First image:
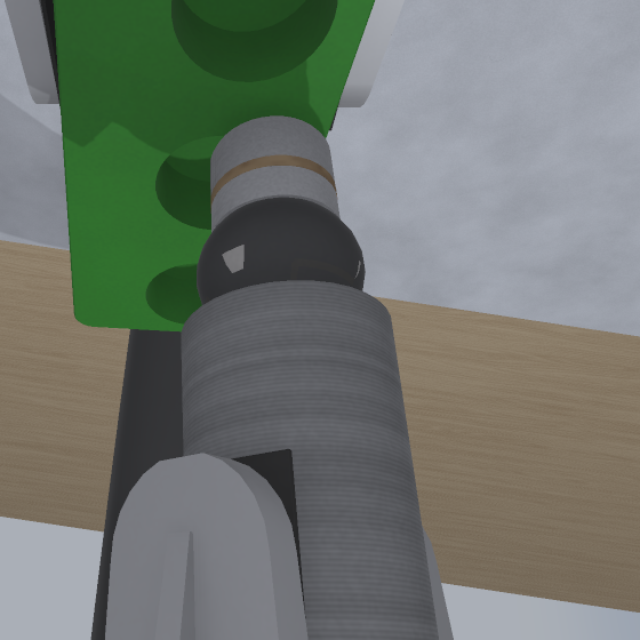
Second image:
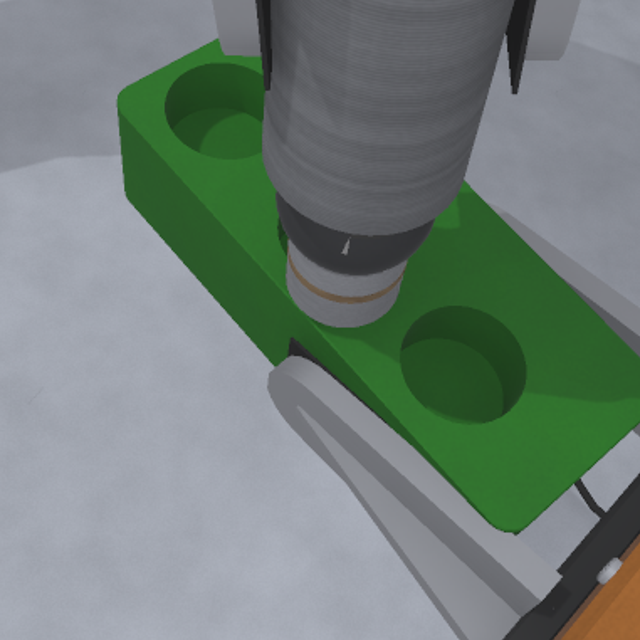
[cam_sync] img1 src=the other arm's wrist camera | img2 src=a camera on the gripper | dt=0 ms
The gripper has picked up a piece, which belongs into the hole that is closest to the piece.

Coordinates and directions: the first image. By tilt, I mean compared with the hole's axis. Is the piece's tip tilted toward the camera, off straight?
Yes.
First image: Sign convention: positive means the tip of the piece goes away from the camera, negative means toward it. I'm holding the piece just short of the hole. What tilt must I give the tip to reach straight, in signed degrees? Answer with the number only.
5
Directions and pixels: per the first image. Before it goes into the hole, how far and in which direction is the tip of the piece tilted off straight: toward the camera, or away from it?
5° toward the camera
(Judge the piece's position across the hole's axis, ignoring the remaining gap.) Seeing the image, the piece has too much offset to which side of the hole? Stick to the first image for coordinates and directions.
The right
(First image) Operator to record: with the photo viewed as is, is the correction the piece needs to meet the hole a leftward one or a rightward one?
Leftward
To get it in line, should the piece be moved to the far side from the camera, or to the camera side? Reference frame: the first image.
To the far side from the camera, 6.9 mm.
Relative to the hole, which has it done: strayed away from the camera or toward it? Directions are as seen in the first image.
toward
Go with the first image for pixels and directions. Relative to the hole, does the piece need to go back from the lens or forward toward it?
Back from the lens, 6.9 mm.
